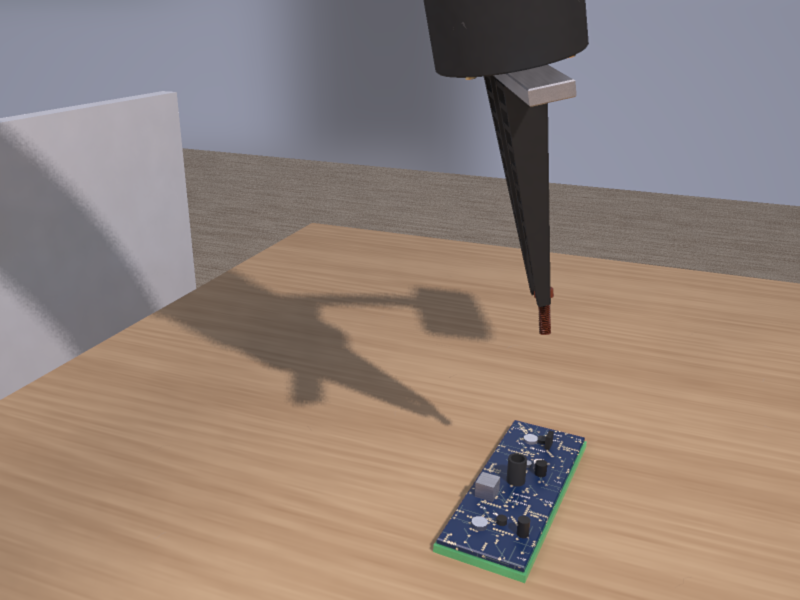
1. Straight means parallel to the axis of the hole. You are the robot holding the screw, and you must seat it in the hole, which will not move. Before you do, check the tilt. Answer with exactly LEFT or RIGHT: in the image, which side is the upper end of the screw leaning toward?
LEFT
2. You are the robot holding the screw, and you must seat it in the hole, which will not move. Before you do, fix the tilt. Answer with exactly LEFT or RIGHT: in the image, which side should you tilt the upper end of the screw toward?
RIGHT
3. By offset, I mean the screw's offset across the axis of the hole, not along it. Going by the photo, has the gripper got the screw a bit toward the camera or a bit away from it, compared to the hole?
A bit away from the camera, 3.4 mm.
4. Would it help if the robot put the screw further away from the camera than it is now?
No
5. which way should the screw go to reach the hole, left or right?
left
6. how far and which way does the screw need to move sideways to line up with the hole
7.9 mm left
